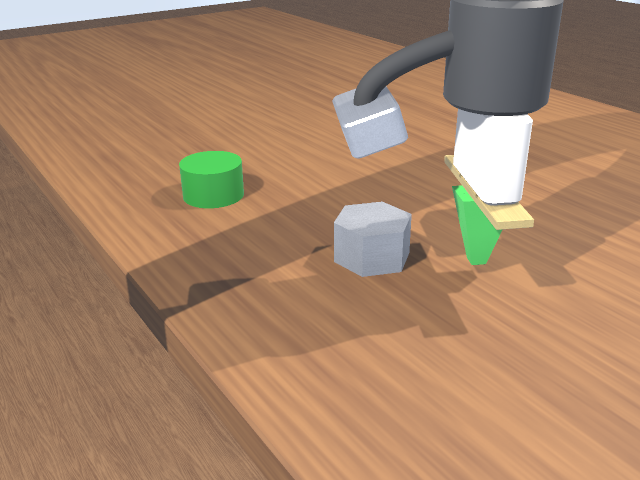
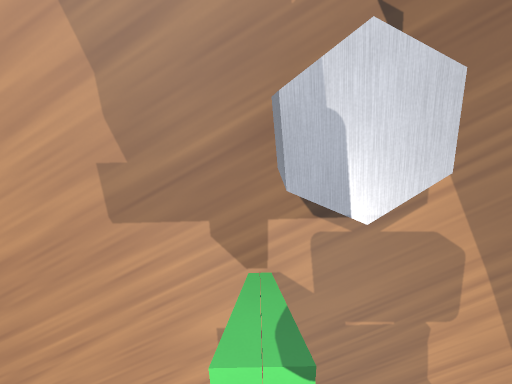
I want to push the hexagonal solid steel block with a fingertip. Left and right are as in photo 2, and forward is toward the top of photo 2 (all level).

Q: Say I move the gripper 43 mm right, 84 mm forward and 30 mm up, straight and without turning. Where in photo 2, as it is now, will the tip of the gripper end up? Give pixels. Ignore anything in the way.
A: [439, 74]

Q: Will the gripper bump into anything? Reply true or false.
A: true

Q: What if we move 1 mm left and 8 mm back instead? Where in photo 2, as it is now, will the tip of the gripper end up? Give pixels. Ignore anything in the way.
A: [257, 295]
